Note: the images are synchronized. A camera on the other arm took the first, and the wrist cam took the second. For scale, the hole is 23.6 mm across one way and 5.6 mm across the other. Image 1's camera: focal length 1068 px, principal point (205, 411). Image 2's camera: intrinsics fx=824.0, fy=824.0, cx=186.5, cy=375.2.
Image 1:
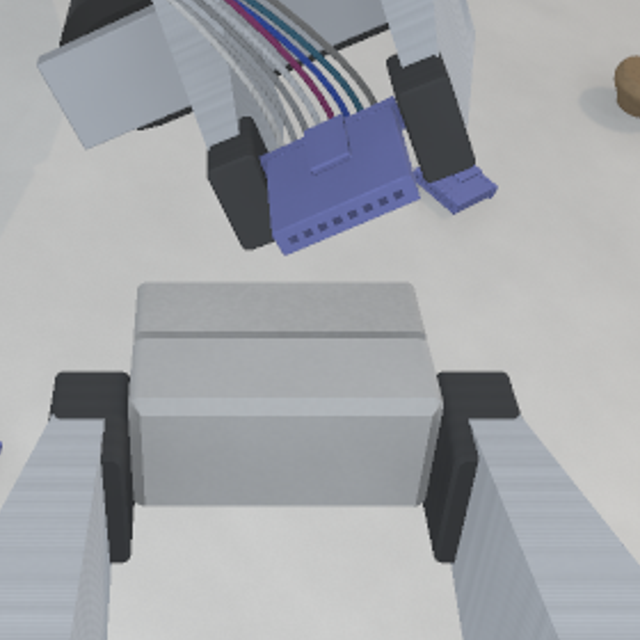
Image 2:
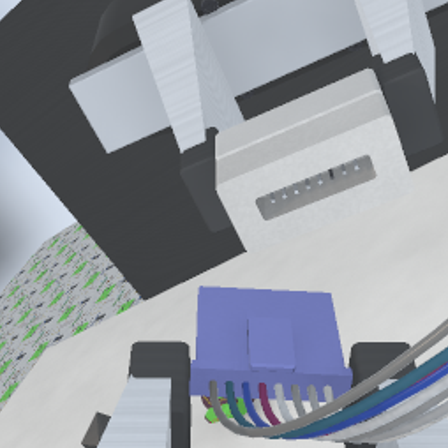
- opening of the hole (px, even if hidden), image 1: (273, 337)
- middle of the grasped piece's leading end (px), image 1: (345, 217)
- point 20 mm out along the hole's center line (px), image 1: (266, 254)
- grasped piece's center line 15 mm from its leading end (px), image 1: (336, 165)
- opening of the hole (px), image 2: (315, 188)
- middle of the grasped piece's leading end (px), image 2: (263, 300)
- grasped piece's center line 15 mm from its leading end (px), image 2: (267, 352)
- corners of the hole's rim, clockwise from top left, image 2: (254, 199), (368, 153), (377, 177), (264, 221)
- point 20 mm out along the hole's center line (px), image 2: (326, 244)
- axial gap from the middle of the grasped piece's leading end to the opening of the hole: 30.0 mm
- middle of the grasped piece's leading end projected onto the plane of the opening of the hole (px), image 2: (255, 211)
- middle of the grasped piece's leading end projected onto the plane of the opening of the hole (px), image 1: (367, 336)

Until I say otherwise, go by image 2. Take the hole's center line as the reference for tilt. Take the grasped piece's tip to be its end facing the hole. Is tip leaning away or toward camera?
away

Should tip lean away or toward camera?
toward

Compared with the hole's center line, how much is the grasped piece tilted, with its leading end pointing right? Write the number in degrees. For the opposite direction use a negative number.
0

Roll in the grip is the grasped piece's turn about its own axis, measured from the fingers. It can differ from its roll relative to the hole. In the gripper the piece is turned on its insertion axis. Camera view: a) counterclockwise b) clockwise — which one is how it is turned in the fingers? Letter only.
b

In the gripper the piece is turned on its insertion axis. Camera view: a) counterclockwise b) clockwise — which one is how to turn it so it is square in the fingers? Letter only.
a

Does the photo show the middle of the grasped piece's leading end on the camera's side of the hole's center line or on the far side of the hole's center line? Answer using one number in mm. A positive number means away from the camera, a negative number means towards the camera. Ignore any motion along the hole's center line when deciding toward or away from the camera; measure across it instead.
2.8

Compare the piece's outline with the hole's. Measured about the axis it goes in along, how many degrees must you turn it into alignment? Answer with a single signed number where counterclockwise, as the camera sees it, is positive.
+28 degrees
